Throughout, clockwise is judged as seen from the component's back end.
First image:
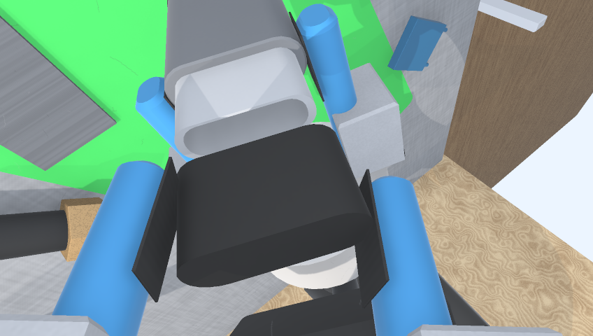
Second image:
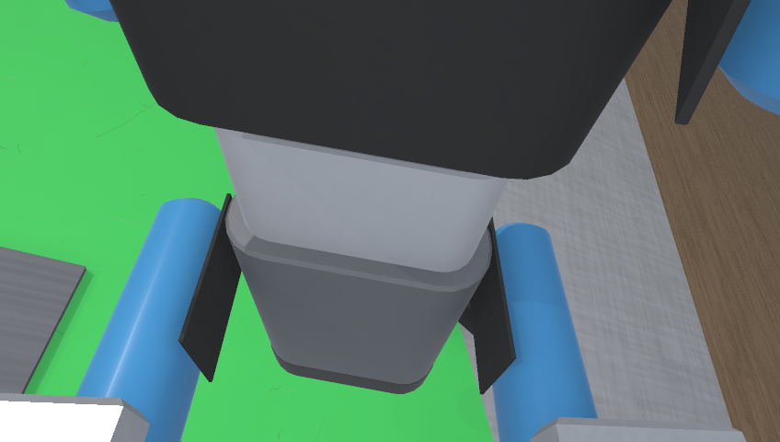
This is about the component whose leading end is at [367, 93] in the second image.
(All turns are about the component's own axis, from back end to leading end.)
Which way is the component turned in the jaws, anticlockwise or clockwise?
Anticlockwise
